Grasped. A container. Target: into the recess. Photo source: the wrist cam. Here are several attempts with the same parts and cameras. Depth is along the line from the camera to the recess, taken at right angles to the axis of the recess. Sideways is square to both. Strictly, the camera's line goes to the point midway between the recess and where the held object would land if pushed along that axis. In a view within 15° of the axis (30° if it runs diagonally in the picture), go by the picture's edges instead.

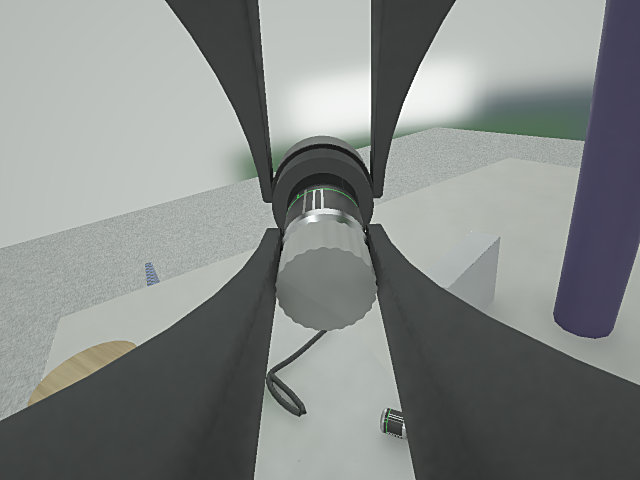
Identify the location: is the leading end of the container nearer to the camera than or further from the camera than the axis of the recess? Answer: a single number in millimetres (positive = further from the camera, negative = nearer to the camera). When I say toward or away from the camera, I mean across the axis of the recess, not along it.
0

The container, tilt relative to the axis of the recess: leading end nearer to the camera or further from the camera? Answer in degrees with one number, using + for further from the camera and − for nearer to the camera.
0

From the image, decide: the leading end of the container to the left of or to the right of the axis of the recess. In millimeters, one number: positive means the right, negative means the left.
0

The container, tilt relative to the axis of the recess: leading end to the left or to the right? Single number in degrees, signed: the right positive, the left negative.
0

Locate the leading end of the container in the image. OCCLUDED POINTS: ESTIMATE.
[323, 216]

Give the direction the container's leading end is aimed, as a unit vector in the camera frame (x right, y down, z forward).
[-0.01, -0.46, 0.89]

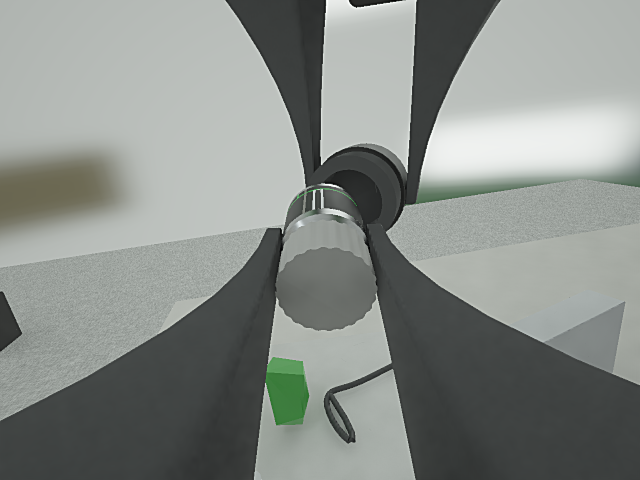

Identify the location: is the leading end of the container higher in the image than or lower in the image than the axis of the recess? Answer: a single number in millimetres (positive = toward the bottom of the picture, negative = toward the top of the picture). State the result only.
0

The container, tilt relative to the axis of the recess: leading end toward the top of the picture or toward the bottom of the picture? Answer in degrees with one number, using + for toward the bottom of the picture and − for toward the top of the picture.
-6

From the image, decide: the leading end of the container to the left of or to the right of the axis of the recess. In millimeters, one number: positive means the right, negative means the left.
-3

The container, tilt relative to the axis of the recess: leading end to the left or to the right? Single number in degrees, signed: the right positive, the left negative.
-20

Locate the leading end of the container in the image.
[323, 216]

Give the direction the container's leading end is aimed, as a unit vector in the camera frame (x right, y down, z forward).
[-0.01, -0.46, 0.89]

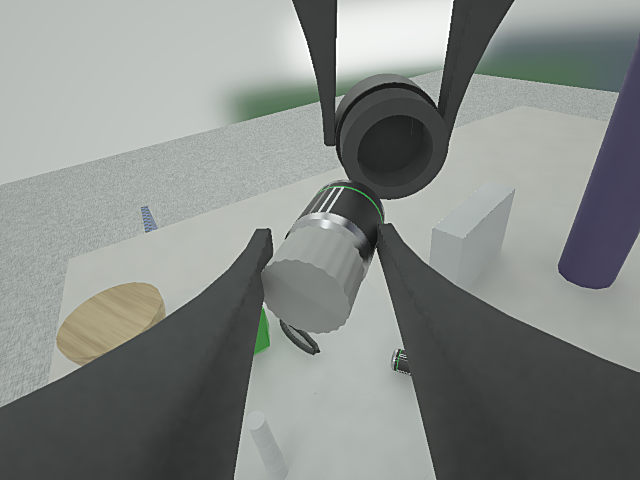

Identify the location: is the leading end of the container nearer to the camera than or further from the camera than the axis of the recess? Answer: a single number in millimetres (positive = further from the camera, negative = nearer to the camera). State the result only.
7

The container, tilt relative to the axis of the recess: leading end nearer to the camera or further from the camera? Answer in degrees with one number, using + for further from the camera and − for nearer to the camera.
8

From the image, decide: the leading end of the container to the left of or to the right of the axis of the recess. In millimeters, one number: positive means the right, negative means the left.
-17

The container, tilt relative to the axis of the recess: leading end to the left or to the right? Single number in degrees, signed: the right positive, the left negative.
18

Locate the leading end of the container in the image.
[349, 210]

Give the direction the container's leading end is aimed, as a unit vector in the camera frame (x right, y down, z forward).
[0.32, -0.54, 0.77]

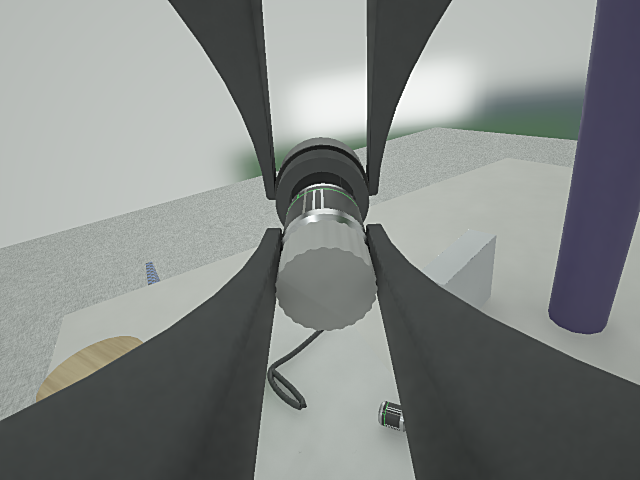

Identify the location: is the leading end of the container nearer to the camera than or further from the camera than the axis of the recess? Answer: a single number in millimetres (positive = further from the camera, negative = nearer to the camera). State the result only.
-2

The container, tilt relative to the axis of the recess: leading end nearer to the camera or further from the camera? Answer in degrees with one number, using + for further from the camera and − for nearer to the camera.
0

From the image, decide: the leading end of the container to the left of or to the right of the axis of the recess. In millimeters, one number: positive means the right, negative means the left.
0

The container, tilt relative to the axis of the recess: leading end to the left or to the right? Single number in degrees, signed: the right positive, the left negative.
0

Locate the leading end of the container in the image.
[323, 216]

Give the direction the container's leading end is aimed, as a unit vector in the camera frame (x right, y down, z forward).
[-0.01, -0.46, 0.89]

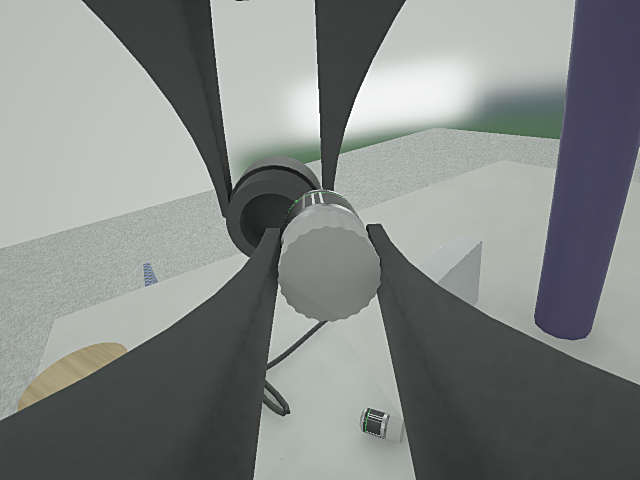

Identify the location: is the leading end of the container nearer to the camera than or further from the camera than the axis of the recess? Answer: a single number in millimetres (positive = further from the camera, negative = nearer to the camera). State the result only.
-9

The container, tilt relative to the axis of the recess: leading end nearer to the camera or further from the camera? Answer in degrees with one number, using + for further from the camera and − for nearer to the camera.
9

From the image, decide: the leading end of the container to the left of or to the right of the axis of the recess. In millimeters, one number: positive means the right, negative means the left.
15

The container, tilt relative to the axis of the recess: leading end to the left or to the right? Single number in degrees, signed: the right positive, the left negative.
-1

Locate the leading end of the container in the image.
[320, 223]

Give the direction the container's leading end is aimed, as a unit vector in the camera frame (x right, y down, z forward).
[-0.04, -0.31, 0.95]

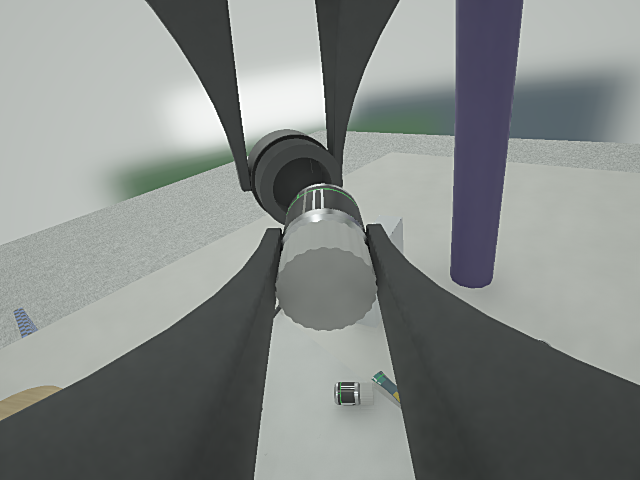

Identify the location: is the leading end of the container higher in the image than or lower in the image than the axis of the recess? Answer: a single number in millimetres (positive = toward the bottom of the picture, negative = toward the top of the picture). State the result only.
0

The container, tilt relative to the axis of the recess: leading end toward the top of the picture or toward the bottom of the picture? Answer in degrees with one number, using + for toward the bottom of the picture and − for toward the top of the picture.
-1

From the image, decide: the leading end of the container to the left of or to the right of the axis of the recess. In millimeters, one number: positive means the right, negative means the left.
-2

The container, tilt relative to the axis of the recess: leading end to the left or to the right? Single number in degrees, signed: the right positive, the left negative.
18

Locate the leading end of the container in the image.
[323, 216]

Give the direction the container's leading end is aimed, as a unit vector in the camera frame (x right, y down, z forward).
[-0.01, -0.46, 0.89]
